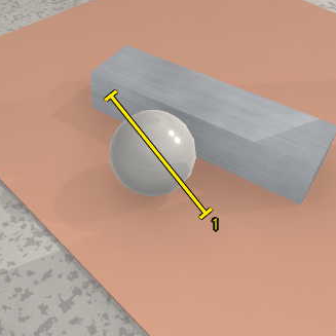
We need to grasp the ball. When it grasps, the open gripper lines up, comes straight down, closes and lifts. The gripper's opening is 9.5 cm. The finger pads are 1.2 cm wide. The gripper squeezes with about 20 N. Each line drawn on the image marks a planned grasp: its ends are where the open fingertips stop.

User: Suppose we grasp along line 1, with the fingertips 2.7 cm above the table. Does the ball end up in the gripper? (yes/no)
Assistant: yes
